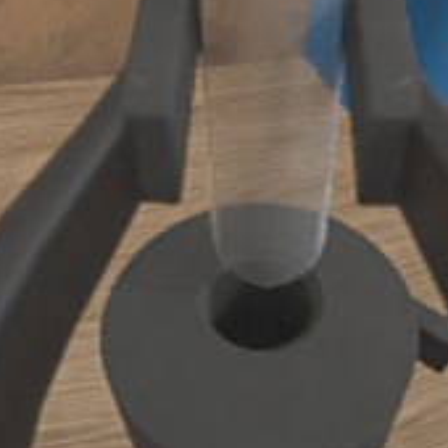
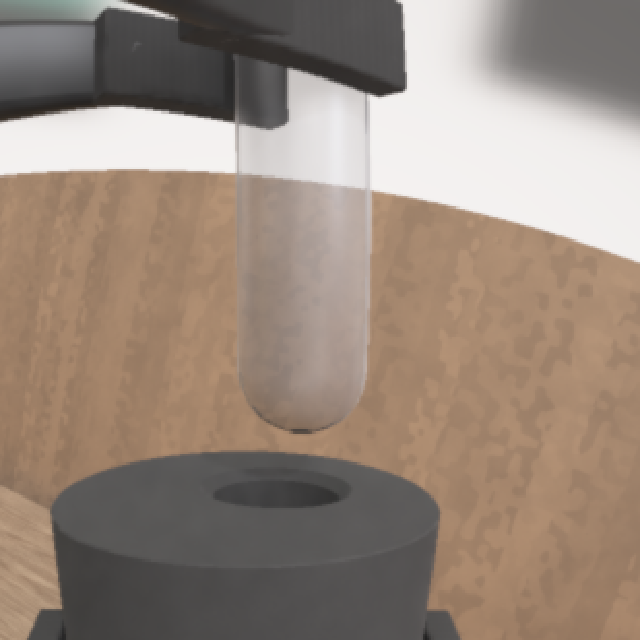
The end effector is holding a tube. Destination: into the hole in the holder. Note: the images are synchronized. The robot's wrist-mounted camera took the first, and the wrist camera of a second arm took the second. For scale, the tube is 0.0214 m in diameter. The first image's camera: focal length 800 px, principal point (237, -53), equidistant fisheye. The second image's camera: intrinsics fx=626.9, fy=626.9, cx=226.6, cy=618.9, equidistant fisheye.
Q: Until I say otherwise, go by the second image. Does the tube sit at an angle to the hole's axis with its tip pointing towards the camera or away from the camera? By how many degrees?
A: 0 degrees
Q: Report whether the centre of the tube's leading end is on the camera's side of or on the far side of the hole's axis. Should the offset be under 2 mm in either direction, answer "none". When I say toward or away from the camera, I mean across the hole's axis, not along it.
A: none
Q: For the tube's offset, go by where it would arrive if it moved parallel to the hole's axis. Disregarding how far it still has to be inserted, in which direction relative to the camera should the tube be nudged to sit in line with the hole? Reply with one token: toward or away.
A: toward
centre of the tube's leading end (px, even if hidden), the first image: (268, 259)
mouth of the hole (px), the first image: (260, 299)
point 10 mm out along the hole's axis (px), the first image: (260, 274)
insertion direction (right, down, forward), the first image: [0.02, 0.82, 0.57]
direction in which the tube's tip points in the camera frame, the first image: [0.02, 0.82, 0.57]
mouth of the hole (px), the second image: (276, 485)
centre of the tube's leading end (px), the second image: (301, 431)
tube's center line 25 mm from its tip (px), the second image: (303, 285)
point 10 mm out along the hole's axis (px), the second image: (276, 428)
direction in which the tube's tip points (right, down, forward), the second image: [0.01, 0.89, 0.46]
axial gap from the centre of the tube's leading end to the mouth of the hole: 9.4 mm
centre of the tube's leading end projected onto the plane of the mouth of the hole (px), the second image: (299, 484)
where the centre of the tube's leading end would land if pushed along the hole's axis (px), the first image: (268, 283)
